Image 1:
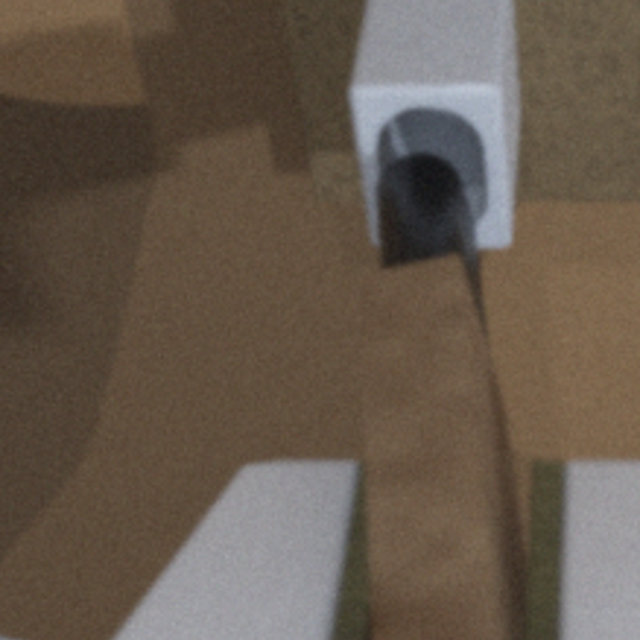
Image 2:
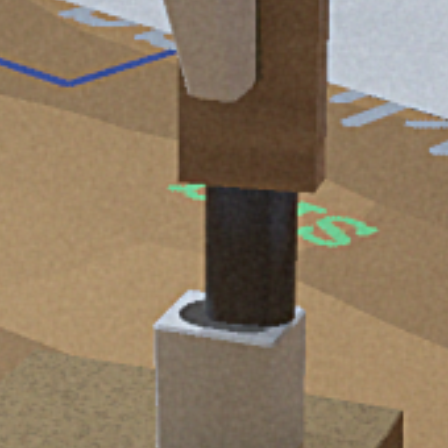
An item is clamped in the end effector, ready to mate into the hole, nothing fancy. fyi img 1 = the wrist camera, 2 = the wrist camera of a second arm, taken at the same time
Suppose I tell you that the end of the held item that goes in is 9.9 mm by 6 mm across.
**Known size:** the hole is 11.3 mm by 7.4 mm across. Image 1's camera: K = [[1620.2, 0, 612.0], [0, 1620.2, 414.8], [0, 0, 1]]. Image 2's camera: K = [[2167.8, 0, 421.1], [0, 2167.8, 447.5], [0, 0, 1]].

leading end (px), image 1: x=426, y=207
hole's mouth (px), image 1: x=433, y=174
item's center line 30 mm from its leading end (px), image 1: x=452, y=528
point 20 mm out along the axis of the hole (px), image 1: x=407, y=379
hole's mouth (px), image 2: x=230, y=315
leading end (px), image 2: x=249, y=317
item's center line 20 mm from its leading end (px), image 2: x=252, y=132
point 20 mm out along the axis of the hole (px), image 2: x=227, y=139
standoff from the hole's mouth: 0.5 mm
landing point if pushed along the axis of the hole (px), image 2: x=249, y=321
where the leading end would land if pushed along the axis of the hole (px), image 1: x=426, y=202

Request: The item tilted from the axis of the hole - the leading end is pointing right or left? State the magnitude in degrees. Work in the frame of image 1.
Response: left, 7°

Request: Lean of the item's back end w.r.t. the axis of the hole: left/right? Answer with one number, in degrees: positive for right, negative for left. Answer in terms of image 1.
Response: 7

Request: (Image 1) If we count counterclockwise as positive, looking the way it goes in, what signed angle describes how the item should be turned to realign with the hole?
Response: -9°

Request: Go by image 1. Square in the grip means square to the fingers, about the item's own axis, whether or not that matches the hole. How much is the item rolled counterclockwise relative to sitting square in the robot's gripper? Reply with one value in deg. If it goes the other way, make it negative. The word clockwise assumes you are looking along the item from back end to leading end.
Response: 9

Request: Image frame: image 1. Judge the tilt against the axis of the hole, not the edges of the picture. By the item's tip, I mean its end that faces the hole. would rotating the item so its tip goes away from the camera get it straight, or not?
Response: no

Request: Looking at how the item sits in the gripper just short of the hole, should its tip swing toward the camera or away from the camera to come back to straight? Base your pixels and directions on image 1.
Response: Its tip should swing 3° toward the camera.

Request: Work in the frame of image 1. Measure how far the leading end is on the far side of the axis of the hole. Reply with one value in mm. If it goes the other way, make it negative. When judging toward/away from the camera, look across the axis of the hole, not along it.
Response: 2.6

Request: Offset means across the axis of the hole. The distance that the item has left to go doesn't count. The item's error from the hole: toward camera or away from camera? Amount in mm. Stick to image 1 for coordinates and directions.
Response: Away from camera, 2.6 mm.
